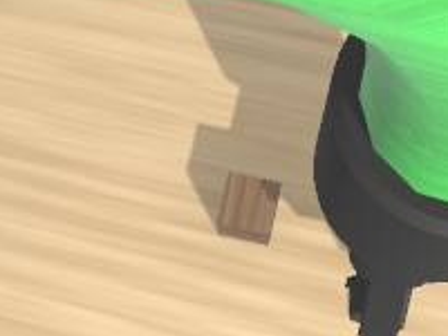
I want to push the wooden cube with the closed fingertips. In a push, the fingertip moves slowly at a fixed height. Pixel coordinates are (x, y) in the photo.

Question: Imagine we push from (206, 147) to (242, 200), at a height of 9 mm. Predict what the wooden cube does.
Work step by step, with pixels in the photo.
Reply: In the photo, it goes mostly down.
The center of mass is at (249, 209).
The push's line passes through the center of mass.
Pushing down, through the center of mass, slides it with almost no turn.
Answer: It slides along with almost no turn.
